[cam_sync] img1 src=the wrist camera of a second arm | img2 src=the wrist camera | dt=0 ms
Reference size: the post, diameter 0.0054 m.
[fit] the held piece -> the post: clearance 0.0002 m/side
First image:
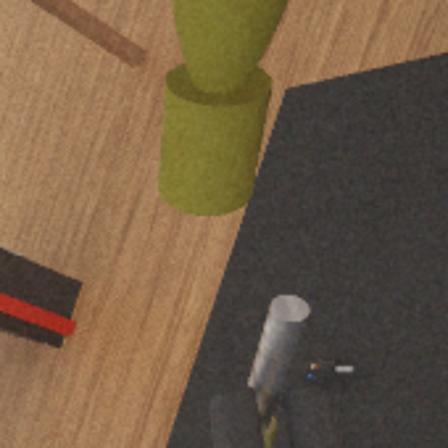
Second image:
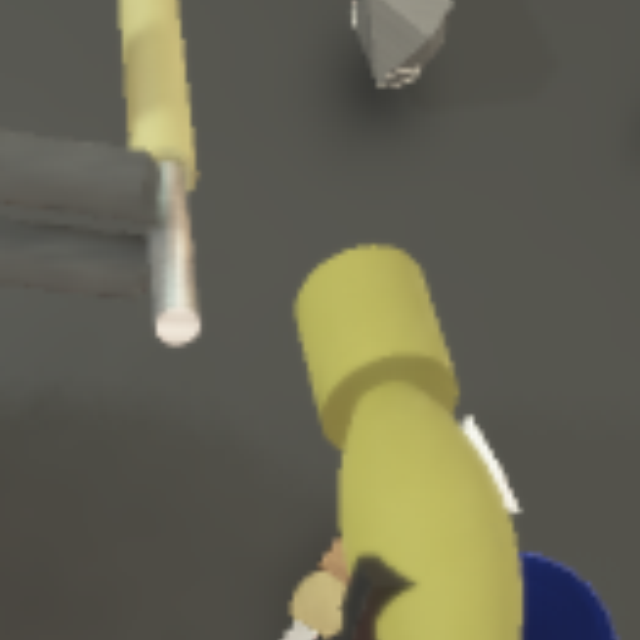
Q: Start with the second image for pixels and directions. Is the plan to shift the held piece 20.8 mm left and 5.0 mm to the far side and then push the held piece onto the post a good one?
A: No. Swing the held piece's tail end 3 deg left, pivoting on its leading end. Then make that move, and slide it straight on.
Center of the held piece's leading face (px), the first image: (204, 190)
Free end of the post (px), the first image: (290, 308)
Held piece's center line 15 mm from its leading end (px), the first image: (216, 95)
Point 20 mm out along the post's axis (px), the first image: (327, 191)
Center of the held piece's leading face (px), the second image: (358, 298)
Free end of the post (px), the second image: (177, 326)
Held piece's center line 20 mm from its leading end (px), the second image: (395, 428)
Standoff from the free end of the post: 7.1 mm
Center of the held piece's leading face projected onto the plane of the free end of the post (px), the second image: (350, 256)
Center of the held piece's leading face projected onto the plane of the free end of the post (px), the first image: (198, 226)

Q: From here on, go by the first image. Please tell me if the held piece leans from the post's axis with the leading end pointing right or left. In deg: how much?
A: 2 deg right
